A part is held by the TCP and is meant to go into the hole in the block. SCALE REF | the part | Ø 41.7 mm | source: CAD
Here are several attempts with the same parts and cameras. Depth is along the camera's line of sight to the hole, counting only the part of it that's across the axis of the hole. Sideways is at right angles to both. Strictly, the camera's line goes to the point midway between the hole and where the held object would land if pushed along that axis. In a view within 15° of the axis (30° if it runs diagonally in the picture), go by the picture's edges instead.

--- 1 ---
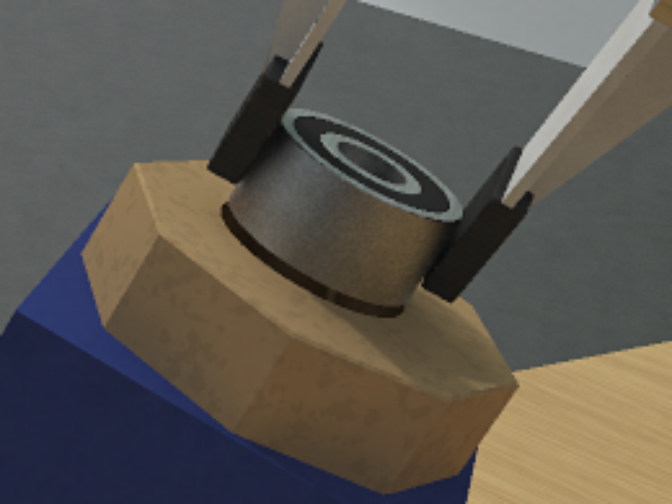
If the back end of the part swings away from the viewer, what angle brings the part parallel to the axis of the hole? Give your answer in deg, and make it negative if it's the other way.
0
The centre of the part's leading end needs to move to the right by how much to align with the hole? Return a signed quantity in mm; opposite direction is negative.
0.0
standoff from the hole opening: 2.6 mm

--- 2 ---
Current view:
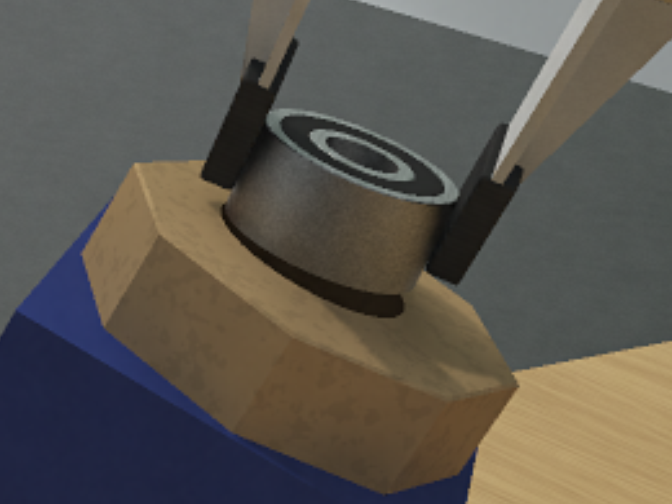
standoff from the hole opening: 2.5 mm

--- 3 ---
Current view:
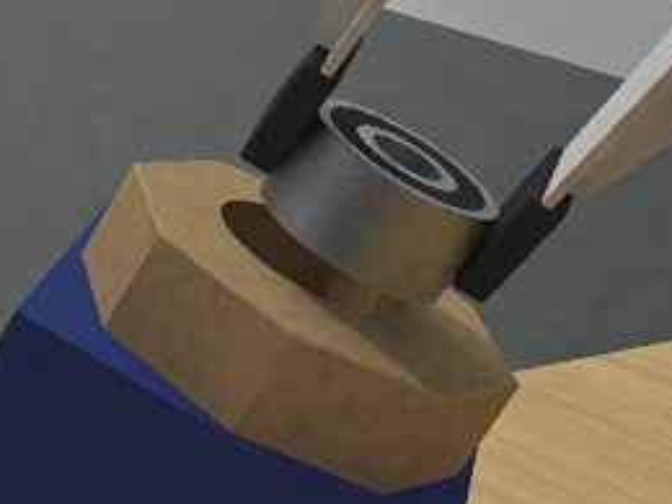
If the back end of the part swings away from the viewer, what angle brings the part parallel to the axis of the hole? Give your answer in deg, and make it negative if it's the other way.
0
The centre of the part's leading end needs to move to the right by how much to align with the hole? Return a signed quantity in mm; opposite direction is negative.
-4.5
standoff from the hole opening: 8.6 mm

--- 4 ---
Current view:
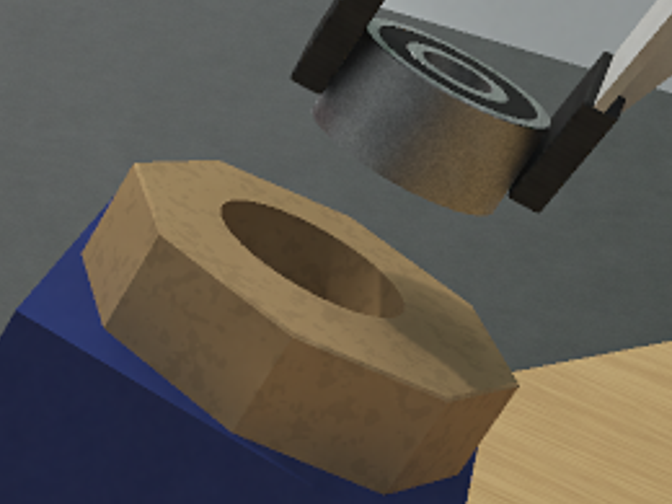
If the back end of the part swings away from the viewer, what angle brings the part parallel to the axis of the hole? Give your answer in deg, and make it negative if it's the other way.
0
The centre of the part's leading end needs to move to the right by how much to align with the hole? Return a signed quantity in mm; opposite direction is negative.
-4.7
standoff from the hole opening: 25.5 mm

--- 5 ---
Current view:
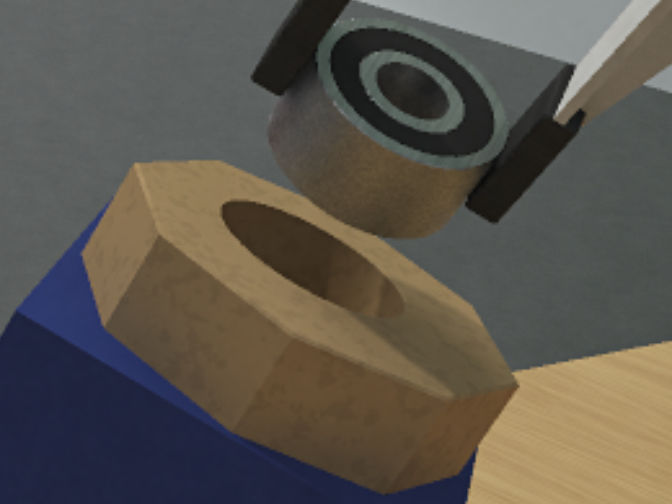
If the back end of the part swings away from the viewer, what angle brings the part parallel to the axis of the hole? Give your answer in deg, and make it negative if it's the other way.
21
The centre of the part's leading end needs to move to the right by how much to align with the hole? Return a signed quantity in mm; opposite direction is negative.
1.8
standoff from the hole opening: 21.8 mm

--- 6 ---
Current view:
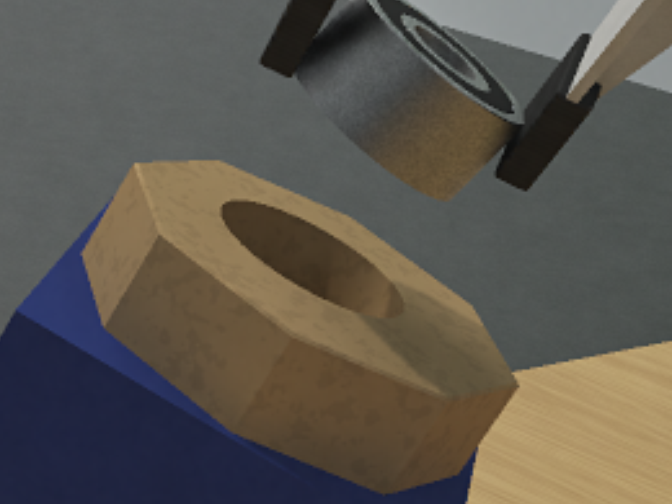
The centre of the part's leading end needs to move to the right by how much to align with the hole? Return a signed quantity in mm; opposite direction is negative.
3.4
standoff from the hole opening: 29.4 mm

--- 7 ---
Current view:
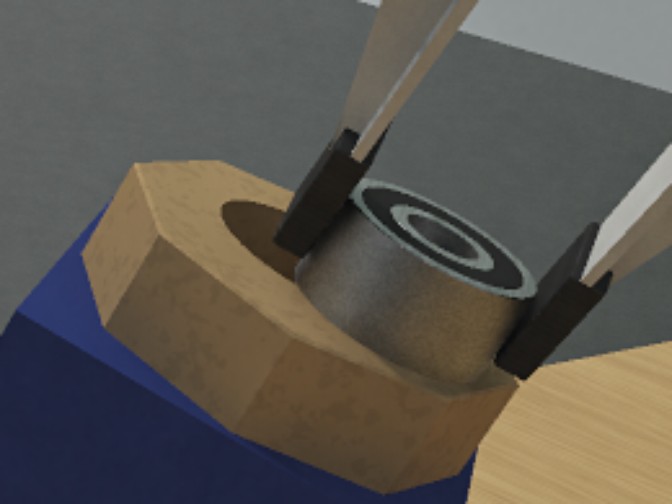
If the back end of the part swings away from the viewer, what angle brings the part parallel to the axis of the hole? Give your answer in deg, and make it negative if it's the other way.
0
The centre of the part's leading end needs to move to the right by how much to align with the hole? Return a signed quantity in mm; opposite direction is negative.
-19.3
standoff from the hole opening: 0.2 mm
